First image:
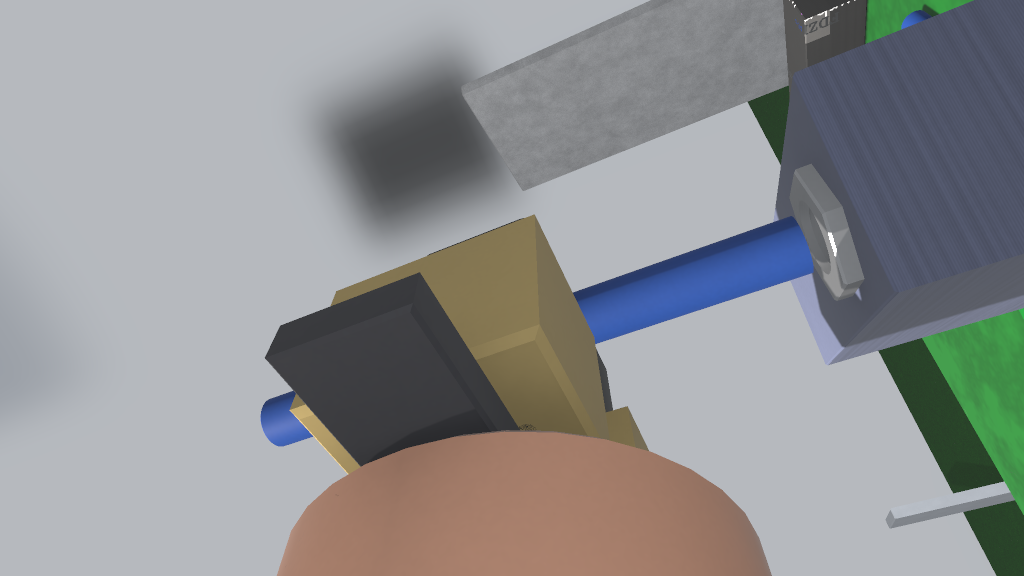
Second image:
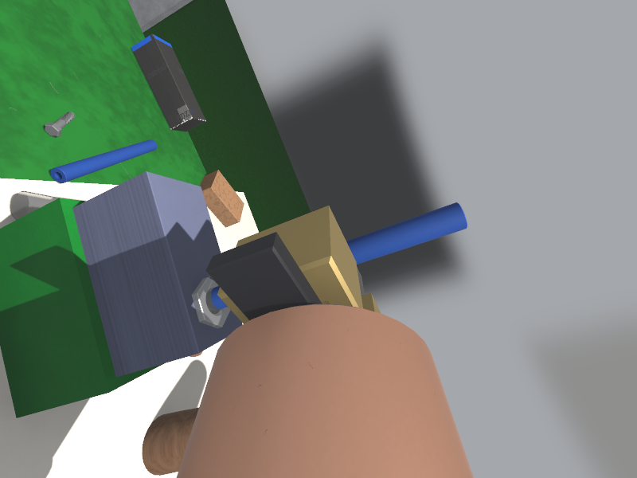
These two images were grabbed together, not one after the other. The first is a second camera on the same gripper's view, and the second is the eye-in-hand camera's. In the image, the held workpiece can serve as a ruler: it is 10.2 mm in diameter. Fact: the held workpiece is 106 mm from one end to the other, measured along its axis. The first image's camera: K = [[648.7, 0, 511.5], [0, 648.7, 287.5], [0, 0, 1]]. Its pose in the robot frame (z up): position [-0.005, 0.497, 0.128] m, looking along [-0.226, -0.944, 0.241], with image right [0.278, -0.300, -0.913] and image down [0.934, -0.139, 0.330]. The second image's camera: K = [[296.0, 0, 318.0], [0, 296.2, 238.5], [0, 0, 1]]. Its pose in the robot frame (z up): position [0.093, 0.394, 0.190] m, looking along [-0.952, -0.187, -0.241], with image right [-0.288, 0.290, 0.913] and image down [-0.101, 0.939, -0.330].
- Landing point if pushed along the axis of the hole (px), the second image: (214, 299)
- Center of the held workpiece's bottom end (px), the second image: (218, 297)
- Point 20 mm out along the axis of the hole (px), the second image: (253, 288)
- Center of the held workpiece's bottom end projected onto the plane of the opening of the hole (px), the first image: (813, 240)
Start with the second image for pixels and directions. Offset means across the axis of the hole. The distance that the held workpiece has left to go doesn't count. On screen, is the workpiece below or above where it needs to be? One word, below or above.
above
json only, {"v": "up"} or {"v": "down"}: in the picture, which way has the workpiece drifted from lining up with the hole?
{"v": "up"}
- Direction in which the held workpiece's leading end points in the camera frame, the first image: [0.91, -0.33, -0.24]
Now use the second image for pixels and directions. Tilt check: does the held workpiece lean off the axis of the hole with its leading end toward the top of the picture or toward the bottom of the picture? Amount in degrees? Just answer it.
0.0 degrees
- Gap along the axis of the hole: 0.21 cm
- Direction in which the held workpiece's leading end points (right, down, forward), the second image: [-0.91, 0.33, 0.24]
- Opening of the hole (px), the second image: (215, 301)
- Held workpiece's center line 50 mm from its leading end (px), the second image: (319, 263)
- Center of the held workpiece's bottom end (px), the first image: (801, 244)
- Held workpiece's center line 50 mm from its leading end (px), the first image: (527, 337)
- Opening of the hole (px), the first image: (814, 237)
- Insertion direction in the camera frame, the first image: [0.91, -0.33, -0.24]
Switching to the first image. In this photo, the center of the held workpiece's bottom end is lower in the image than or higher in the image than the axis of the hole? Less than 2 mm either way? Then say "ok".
ok
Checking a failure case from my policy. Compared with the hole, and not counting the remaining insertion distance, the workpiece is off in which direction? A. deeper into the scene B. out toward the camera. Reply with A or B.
A
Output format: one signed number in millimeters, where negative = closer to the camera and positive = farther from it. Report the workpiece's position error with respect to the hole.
1.1
